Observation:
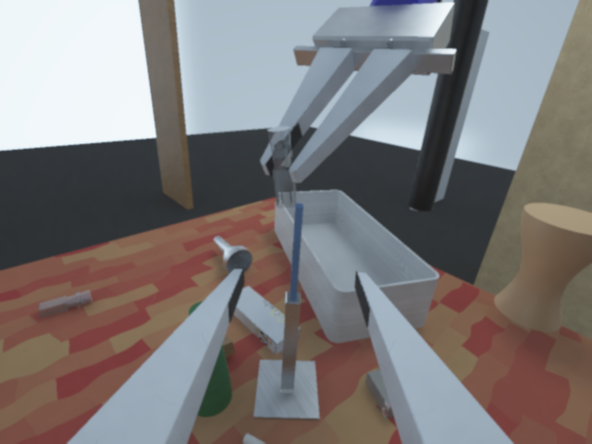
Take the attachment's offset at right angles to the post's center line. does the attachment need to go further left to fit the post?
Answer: no
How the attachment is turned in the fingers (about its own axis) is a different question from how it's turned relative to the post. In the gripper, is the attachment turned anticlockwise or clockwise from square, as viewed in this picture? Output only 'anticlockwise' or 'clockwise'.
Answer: anticlockwise
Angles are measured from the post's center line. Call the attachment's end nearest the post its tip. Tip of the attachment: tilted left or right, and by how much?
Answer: Right by 8°
